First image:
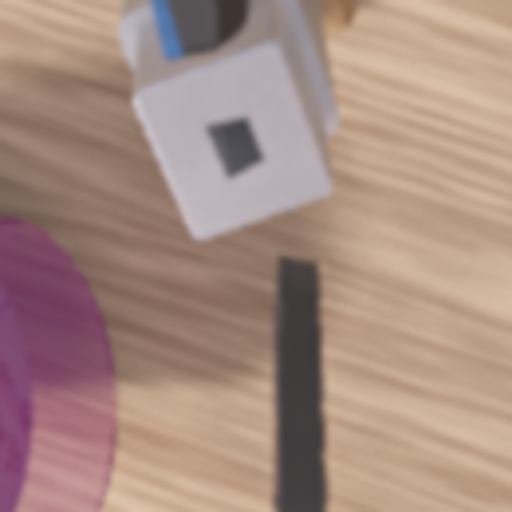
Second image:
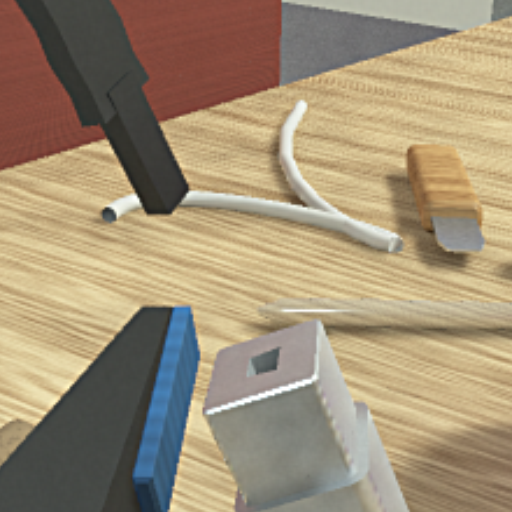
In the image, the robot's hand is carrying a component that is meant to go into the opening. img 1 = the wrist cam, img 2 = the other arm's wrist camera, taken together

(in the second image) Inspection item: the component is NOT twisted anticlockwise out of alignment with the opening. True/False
True
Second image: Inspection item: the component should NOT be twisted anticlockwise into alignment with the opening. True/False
False
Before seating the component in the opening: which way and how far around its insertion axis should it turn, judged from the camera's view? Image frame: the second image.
counterclockwise 23°
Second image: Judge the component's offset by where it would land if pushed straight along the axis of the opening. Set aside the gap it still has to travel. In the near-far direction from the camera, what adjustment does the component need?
Move it nearer the camera.
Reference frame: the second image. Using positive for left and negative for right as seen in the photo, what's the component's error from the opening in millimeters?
+3.5 mm
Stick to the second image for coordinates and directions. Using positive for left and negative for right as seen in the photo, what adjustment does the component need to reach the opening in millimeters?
-3.5 mm
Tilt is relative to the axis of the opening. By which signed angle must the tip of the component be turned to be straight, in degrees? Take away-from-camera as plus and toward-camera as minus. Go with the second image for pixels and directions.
-9°
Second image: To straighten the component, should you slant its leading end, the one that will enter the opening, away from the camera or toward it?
toward
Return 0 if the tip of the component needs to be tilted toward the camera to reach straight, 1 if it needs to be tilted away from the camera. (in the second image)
0
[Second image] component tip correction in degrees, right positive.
-2
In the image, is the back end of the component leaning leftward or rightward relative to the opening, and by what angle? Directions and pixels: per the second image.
Leftward, 2°
